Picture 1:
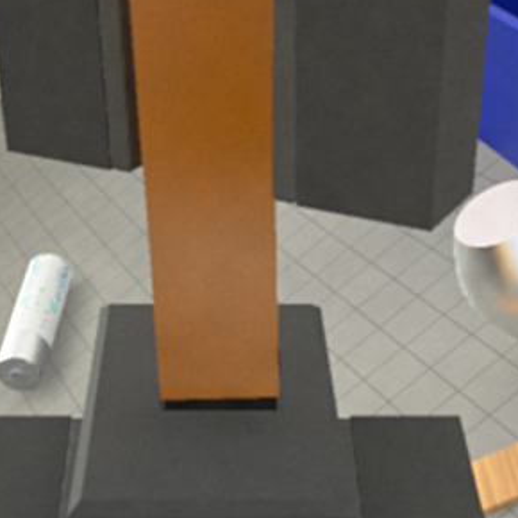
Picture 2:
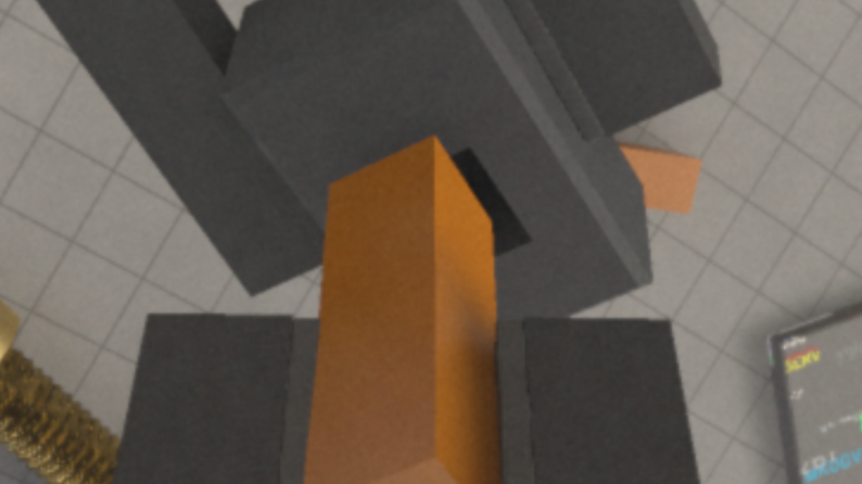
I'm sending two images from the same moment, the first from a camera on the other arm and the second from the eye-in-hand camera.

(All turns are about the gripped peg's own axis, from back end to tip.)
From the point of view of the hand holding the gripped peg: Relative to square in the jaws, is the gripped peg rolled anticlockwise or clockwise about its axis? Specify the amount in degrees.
anticlockwise, 30°
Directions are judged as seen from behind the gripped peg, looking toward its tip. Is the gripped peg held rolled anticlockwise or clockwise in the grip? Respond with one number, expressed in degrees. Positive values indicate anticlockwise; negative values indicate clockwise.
30
